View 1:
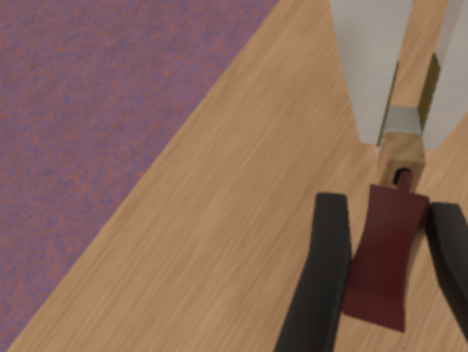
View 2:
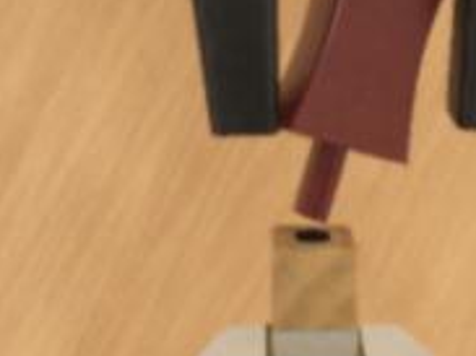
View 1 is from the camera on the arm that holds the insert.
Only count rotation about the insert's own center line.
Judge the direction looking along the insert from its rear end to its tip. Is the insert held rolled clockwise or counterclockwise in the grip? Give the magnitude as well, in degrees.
13 degrees counterclockwise
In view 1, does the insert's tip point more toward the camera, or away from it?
Away
